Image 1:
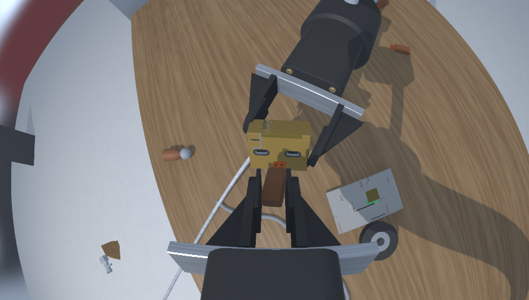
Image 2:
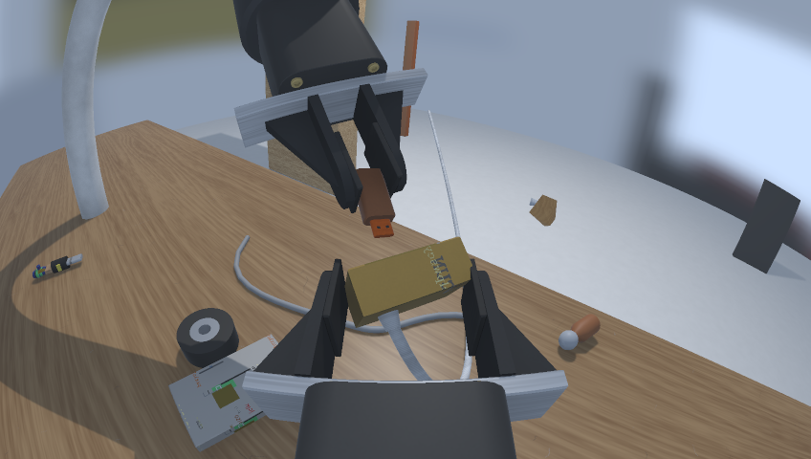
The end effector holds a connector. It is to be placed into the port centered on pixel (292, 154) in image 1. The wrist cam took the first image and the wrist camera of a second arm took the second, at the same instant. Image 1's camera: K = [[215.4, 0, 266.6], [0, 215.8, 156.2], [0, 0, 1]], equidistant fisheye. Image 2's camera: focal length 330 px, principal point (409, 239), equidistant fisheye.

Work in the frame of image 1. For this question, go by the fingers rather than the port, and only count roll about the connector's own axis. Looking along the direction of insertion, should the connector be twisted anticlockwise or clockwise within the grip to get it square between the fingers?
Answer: clockwise
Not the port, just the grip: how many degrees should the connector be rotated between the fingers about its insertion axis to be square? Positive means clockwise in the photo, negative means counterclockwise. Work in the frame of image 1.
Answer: 12°
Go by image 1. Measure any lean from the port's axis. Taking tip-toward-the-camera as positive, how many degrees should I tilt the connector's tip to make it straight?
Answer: -5 degrees
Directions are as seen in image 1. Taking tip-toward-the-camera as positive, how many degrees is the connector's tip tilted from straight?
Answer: 5 degrees
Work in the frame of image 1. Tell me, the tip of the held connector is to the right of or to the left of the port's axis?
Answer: Left
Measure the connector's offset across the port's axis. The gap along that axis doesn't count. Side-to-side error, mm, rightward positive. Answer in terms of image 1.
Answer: -8.1 mm
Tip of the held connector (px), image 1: (279, 162)
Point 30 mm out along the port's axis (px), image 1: (291, 189)
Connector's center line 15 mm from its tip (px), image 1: (275, 181)
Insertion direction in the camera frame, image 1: [0.11, -0.69, 0.72]
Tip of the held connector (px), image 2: (384, 236)
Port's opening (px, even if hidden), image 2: (372, 272)
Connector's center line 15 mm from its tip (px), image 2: (374, 203)
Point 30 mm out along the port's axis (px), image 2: (348, 202)
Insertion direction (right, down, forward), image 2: [0.35, 0.89, -0.27]
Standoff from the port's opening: 11.5 mm
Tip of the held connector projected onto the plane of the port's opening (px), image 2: (394, 264)
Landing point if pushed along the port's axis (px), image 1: (281, 150)
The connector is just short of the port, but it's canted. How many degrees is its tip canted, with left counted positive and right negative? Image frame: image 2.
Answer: +4°
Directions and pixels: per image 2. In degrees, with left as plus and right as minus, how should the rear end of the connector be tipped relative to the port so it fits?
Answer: +4°
